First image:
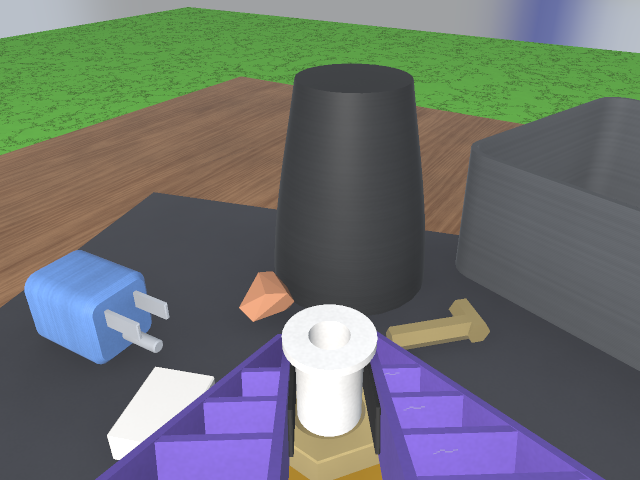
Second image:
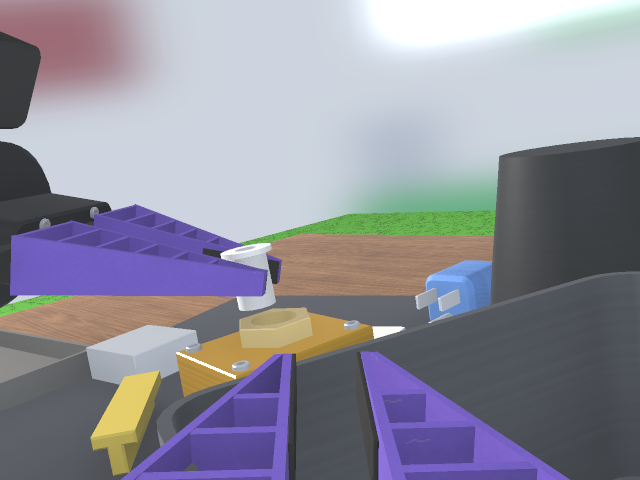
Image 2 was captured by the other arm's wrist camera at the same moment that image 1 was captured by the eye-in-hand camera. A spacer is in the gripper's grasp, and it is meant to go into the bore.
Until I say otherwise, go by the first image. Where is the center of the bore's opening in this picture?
[327, 408]

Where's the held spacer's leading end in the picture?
[329, 409]

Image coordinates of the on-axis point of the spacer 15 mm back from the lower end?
[329, 361]

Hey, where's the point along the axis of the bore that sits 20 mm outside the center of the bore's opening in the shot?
[327, 344]

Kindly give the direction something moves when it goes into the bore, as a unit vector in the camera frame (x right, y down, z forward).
[0.00, 0.87, 0.49]

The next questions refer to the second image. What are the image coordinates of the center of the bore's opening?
[273, 318]

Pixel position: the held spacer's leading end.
[257, 305]

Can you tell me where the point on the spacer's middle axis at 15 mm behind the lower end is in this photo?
[249, 268]

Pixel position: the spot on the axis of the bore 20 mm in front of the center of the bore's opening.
[265, 268]

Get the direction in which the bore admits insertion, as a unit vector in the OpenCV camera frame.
[0.15, 0.98, 0.15]

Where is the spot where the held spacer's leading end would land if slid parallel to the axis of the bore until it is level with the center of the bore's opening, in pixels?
[259, 319]

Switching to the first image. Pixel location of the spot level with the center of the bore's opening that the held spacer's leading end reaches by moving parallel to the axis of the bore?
[329, 427]

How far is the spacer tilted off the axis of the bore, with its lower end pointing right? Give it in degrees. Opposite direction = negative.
0

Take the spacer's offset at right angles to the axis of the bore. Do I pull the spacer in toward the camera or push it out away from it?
Push it out away from the camera, 5.7 mm.
